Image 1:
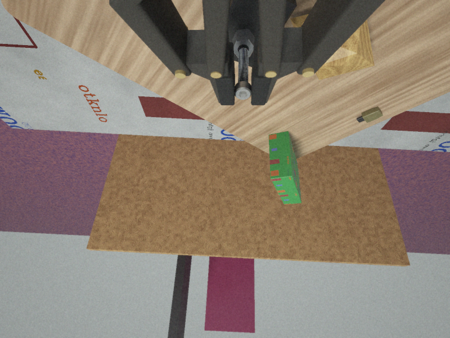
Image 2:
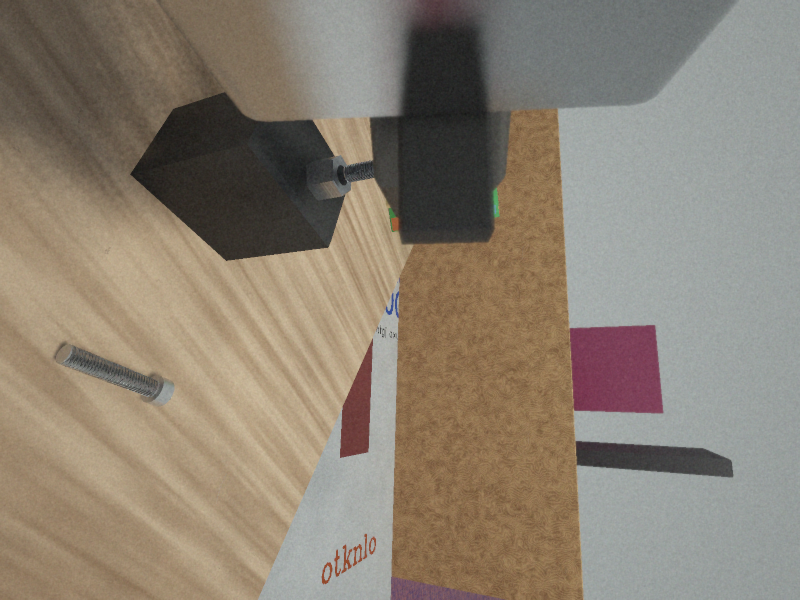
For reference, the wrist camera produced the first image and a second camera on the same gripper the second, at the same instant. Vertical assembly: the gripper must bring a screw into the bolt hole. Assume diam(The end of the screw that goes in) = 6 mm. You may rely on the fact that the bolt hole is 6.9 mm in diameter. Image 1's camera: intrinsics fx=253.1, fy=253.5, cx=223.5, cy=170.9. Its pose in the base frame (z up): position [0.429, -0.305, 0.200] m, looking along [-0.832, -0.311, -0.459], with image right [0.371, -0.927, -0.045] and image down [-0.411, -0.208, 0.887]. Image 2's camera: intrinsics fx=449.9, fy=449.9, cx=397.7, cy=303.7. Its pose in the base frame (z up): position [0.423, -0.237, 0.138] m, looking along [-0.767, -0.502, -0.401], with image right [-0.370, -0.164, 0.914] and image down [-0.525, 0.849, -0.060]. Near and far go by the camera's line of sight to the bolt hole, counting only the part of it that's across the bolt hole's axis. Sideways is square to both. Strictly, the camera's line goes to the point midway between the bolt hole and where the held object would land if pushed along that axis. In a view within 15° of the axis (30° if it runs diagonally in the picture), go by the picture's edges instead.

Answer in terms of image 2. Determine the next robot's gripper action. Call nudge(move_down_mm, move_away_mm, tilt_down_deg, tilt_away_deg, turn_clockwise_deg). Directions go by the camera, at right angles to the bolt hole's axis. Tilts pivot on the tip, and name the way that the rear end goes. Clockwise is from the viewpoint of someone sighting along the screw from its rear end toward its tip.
nudge(0.1, -0.1, 0, 0, 0)
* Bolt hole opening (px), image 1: (243, 49)
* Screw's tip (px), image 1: (243, 51)
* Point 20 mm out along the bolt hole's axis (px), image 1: (243, 72)
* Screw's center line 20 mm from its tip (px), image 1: (243, 75)
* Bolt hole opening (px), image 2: (342, 175)
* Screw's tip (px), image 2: (347, 174)
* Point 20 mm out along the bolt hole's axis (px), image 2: (395, 164)
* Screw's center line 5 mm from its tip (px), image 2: (360, 171)
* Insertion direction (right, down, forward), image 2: [-0.91, 0.06, 0.40]
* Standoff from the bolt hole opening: 2.0 mm
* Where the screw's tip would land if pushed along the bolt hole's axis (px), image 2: (342, 175)
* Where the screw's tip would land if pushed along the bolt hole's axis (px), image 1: (243, 49)
